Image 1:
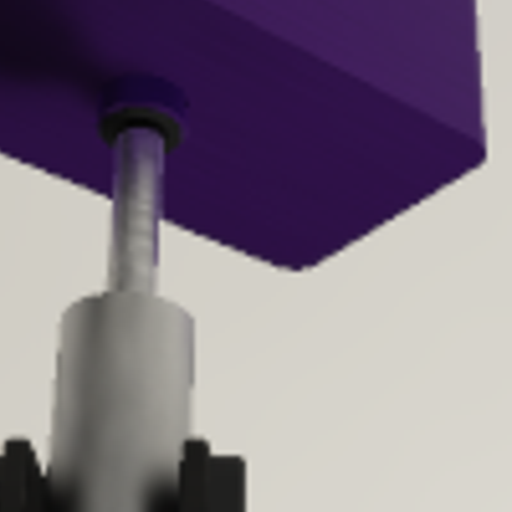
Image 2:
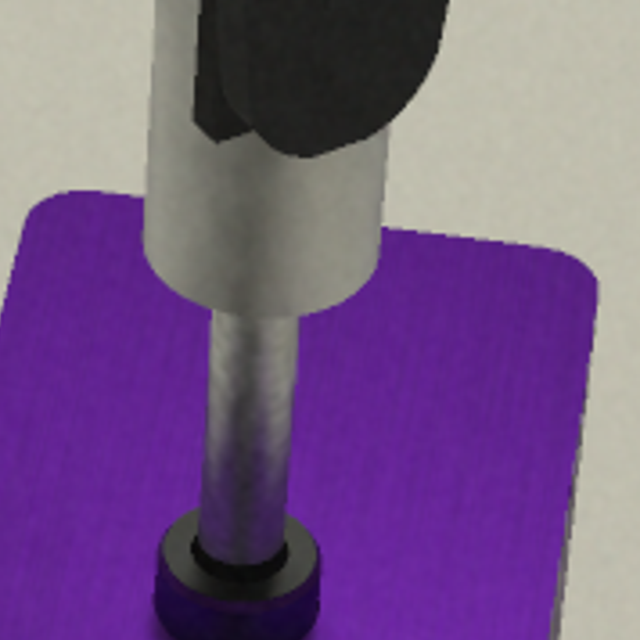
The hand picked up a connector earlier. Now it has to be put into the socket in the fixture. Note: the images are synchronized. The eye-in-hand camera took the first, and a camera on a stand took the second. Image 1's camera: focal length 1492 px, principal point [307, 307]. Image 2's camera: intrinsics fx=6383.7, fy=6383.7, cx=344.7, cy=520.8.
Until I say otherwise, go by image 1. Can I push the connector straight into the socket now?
Yes. It's lined up and straight, so slide it straight in.

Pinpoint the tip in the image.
[140, 135]

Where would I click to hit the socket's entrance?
[141, 132]

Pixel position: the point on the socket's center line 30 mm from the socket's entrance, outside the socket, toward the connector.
[119, 462]

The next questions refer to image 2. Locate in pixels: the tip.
[240, 545]

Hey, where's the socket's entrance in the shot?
[239, 551]

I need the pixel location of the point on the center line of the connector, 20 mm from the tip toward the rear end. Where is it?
[263, 207]

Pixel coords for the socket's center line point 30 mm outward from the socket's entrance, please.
[275, 32]

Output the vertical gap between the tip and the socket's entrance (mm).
0.3 mm

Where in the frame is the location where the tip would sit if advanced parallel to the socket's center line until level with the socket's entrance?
[239, 551]

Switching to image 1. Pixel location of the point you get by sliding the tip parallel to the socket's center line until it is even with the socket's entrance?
[141, 132]

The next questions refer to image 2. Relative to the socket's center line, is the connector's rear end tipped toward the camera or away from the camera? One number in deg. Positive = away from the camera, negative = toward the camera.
0
